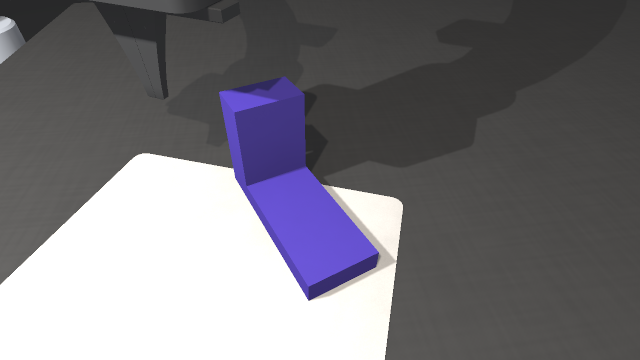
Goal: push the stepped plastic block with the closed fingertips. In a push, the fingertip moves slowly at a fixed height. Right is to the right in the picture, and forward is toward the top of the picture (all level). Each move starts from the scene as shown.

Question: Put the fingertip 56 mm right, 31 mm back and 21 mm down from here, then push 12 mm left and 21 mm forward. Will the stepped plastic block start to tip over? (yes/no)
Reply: no

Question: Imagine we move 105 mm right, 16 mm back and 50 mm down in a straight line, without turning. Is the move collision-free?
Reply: No

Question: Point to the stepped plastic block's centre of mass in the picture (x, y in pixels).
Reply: (281, 170)

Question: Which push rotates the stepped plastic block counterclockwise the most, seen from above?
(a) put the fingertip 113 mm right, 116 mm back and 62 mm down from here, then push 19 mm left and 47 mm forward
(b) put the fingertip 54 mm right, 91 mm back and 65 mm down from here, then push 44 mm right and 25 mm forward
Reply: (b)

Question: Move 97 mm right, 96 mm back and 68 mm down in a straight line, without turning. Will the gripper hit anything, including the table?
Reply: Yes
